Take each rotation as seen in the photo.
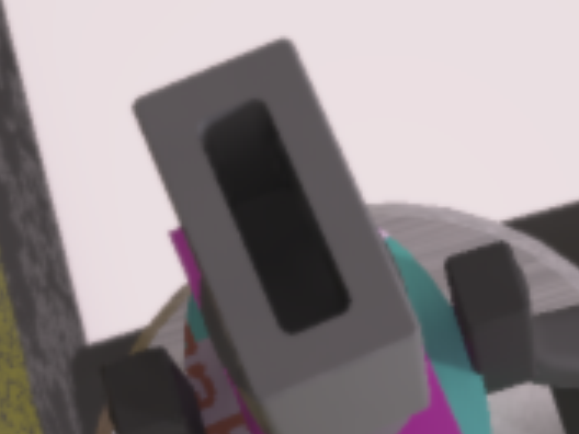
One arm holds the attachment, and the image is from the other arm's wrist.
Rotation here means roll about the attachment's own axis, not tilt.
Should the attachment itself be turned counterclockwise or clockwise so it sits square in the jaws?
clockwise

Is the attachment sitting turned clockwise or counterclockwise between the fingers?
counterclockwise
